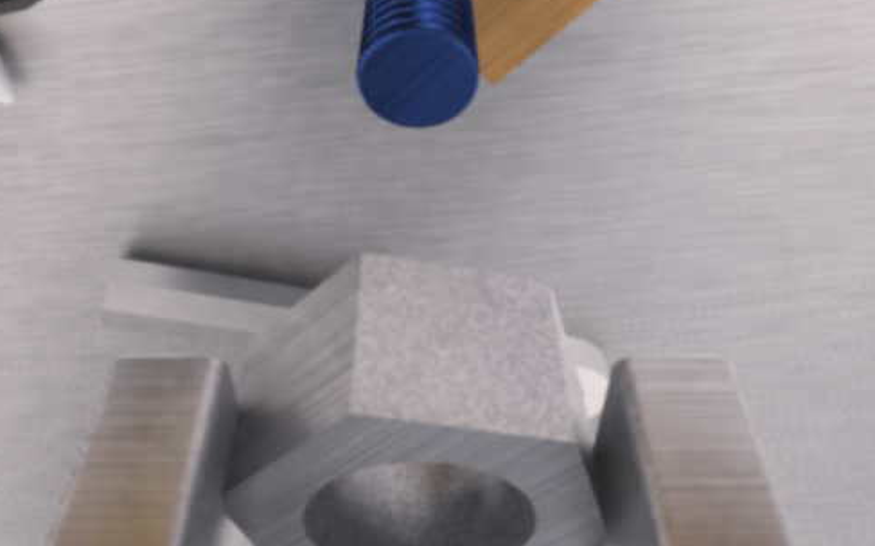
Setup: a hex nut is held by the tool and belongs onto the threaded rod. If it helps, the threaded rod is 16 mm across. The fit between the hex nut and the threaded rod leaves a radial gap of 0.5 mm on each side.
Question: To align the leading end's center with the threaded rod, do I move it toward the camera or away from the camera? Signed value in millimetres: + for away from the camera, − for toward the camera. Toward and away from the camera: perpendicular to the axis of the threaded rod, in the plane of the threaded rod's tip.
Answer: -1.9

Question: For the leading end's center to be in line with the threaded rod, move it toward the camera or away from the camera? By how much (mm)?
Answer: toward, 1.9 mm

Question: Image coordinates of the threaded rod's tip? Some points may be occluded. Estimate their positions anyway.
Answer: (418, 82)

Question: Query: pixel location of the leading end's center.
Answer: (419, 362)

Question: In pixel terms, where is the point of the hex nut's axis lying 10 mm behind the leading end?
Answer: (419, 475)

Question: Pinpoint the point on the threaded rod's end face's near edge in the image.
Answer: (418, 33)

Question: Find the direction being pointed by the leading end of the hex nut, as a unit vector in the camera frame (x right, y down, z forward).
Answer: [0.00, -0.58, 0.81]

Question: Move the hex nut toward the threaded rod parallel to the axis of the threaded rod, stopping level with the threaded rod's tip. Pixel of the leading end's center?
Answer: (420, 94)
